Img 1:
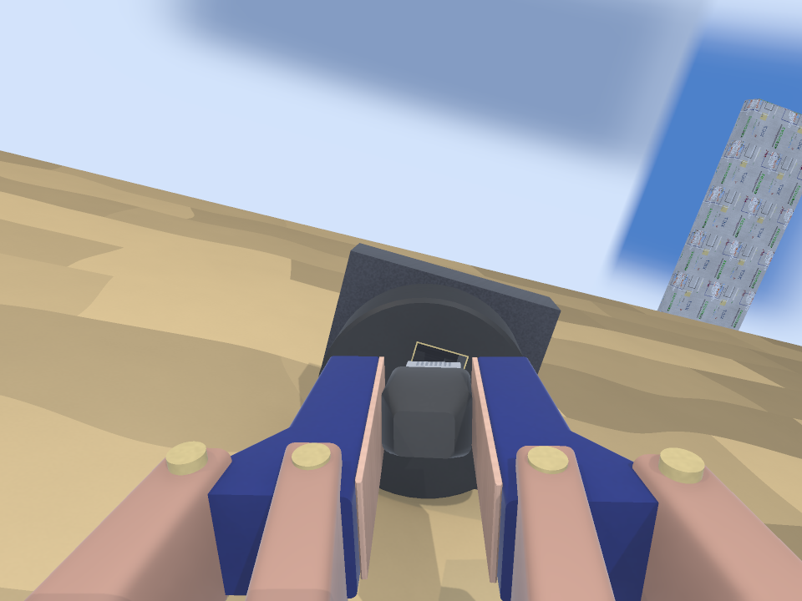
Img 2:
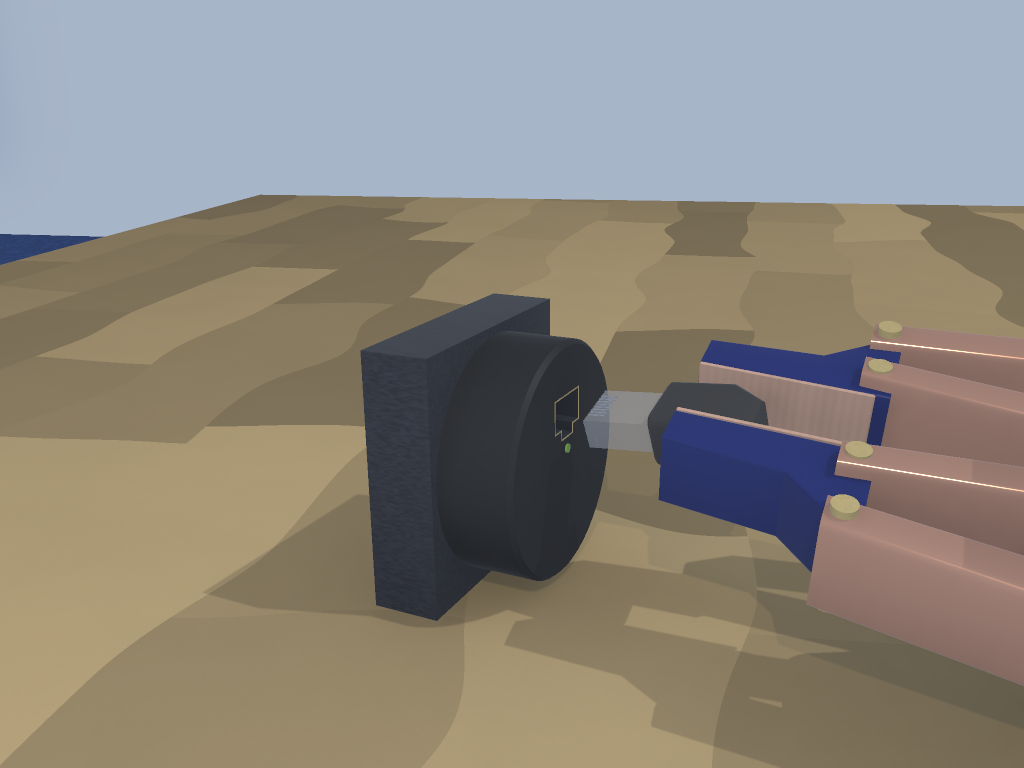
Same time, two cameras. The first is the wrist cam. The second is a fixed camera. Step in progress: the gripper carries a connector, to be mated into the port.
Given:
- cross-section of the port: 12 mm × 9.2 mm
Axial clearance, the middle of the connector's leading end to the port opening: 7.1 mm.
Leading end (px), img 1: (434, 376)
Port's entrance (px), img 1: (438, 363)
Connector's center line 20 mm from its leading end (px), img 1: (429, 404)
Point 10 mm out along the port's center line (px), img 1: (437, 379)
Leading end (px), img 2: (596, 418)
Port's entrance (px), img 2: (567, 410)
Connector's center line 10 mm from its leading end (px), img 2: (640, 421)
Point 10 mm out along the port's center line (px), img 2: (610, 417)
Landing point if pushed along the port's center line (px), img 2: (565, 413)
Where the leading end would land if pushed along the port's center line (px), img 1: (434, 364)

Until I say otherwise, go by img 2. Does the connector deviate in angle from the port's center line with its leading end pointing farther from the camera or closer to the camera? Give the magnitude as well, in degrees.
5 degrees farther

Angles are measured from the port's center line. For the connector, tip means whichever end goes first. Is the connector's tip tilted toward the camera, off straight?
No.

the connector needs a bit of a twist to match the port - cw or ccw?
cw

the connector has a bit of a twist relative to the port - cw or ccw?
ccw

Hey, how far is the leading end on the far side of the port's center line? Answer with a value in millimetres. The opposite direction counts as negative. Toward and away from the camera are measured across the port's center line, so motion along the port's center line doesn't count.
-1

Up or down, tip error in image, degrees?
Down 4°

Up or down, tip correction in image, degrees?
Up 4°

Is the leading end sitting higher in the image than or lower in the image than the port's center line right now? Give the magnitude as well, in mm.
1 mm lower

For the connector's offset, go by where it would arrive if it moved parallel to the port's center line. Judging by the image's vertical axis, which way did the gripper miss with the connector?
Down

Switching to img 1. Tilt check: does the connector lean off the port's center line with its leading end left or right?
Right

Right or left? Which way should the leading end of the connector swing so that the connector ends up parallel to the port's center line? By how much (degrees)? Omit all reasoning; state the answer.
2 degrees left

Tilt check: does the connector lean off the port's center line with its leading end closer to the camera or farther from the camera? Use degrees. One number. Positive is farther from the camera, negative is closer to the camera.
7

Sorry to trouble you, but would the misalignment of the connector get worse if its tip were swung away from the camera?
Yes
